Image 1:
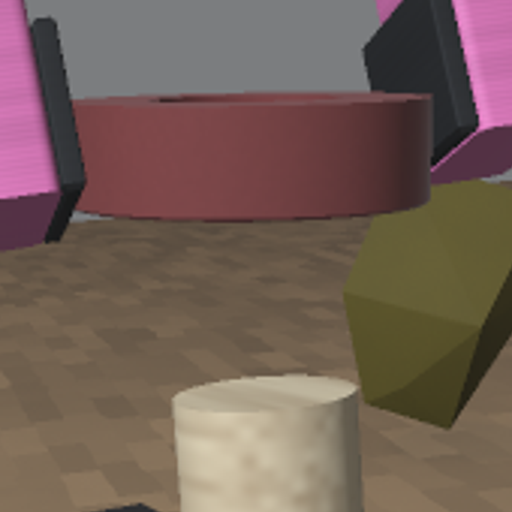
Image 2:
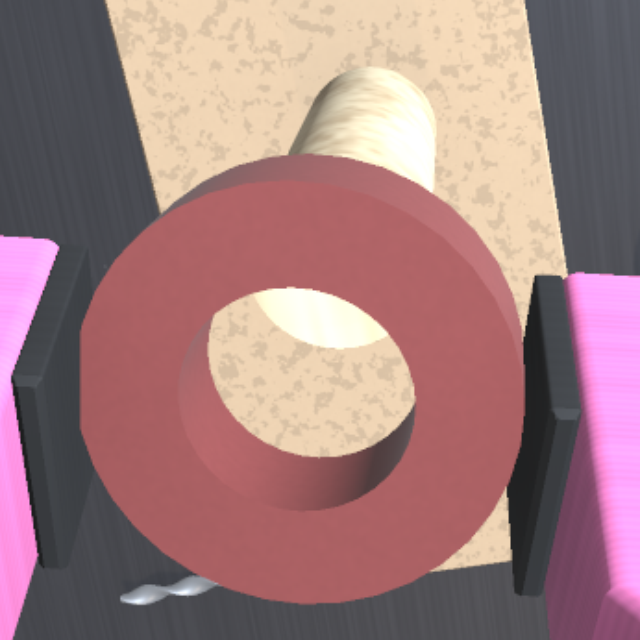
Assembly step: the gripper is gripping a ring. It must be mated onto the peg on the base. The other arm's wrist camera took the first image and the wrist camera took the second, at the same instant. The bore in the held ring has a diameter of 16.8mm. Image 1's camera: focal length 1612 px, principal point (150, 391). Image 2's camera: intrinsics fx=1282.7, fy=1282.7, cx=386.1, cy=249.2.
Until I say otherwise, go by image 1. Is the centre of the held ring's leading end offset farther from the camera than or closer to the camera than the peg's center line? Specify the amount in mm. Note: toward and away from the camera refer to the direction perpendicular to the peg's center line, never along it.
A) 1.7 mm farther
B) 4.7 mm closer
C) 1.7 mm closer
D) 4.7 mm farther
A

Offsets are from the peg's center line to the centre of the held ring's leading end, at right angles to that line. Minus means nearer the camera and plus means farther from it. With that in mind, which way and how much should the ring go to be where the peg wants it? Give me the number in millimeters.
-1.7 mm

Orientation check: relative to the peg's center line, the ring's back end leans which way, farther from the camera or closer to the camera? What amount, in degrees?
Closer, 1.5 degrees

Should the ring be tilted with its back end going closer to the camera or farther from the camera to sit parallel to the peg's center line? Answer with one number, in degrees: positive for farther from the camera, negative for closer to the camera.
+1.5

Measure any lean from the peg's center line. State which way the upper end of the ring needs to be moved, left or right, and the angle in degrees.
Left, 3.7 degrees

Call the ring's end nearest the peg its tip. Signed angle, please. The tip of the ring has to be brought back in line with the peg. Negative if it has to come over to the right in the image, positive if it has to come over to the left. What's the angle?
-3.7°

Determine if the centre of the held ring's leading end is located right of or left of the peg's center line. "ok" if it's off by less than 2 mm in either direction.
ok

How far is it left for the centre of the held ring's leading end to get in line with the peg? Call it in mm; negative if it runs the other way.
-0.4
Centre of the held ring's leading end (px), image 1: (246, 202)
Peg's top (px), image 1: (264, 393)
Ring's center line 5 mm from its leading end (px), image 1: (246, 144)
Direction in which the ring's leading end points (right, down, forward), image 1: [0.02, 0.98, 0.21]
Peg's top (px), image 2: (336, 263)
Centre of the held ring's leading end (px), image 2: (315, 356)
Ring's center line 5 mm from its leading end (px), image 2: (305, 381)
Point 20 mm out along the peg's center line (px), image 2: (313, 353)
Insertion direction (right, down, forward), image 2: [0.05, -0.32, 0.95]
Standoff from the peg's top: 16.7 mm
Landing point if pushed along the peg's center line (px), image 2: (334, 281)
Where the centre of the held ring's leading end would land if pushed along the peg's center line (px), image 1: (259, 389)
